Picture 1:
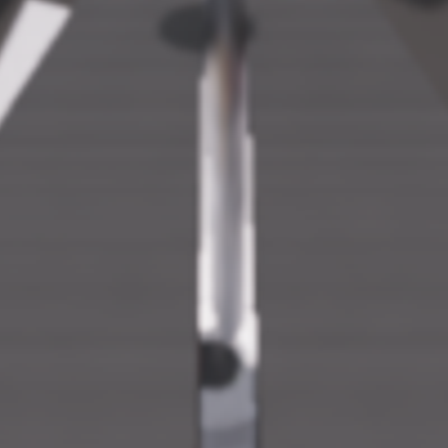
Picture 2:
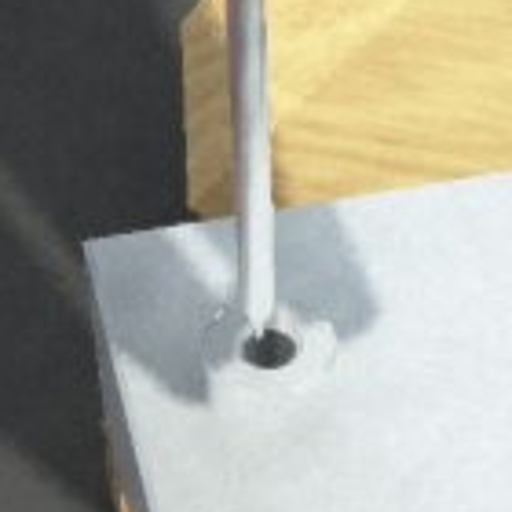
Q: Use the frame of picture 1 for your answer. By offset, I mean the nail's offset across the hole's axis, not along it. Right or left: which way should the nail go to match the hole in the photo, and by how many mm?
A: Left, 1.0 mm
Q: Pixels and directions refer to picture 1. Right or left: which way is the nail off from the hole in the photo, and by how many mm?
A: Right, 1.0 mm
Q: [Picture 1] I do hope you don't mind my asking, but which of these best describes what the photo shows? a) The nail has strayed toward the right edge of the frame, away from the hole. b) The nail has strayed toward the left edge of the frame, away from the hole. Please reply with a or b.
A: a
